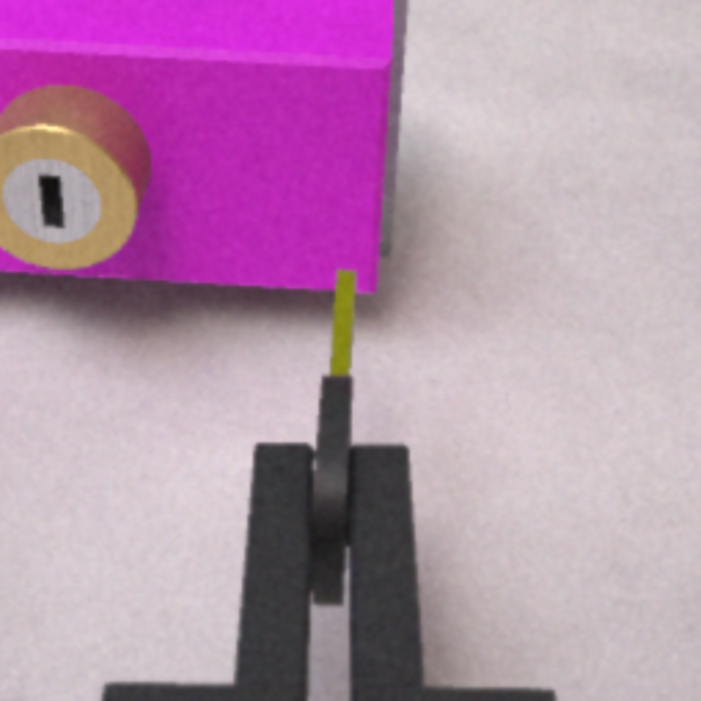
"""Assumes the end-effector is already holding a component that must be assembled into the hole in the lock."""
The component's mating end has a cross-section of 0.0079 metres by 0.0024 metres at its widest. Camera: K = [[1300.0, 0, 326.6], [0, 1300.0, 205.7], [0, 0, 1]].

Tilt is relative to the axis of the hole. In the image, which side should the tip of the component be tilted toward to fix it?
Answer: Right
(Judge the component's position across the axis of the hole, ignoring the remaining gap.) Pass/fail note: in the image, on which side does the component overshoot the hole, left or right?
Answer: Right
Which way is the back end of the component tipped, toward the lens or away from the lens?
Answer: Away from the lens
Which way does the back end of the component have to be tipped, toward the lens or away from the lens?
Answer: Toward the lens
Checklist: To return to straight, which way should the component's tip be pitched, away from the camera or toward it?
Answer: The tip should be pitched 8° away from the camera.
